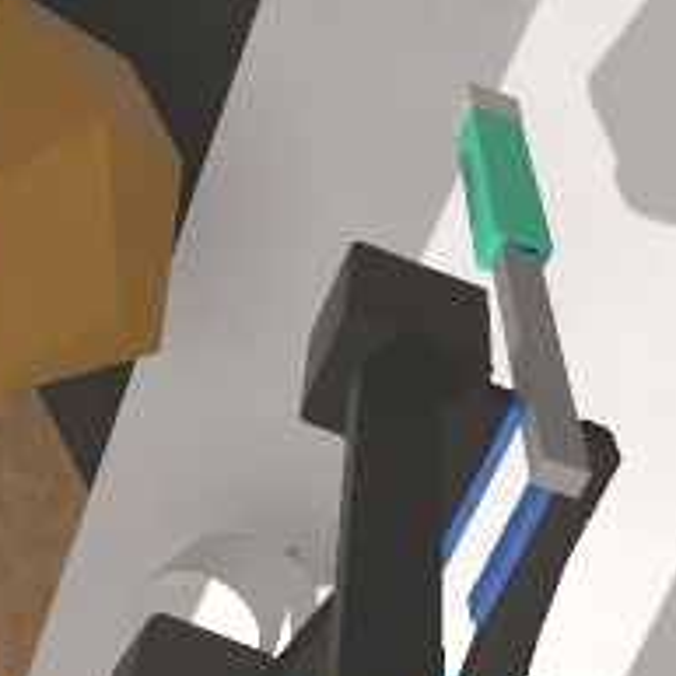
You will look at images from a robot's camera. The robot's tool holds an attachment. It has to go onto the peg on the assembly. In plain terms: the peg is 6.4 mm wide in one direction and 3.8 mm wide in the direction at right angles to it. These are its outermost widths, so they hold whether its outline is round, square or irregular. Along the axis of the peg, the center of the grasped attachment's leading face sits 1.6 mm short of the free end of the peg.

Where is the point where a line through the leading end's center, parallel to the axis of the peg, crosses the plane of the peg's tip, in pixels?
[398, 308]

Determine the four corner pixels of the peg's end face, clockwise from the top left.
[543, 457], [591, 474], [577, 498], [530, 482]

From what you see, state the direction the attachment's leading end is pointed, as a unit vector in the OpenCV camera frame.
[0.04, -0.39, 0.92]

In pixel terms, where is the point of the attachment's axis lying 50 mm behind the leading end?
[389, 579]

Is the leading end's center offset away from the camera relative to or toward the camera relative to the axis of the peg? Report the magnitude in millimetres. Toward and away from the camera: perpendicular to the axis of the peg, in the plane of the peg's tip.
Toward, 26.3 mm

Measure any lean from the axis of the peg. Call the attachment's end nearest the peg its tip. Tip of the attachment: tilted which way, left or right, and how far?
3° to the right

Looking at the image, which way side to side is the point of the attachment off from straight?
Right

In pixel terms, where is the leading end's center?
[398, 315]

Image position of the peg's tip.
[560, 478]

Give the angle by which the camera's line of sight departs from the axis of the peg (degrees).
34°
